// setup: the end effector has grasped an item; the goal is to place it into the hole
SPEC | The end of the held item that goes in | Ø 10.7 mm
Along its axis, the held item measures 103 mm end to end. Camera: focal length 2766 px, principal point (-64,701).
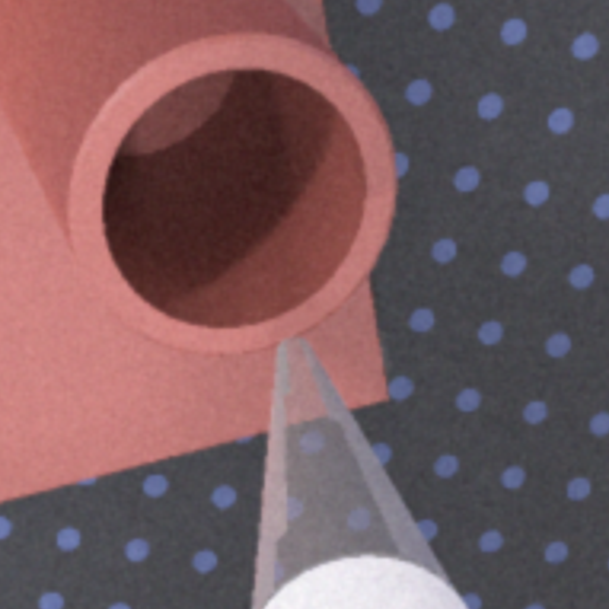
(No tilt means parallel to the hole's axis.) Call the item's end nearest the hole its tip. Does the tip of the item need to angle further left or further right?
Further left
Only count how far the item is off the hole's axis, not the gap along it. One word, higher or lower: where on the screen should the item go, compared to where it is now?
higher
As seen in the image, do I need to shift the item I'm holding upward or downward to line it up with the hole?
upward
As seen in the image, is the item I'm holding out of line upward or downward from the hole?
downward
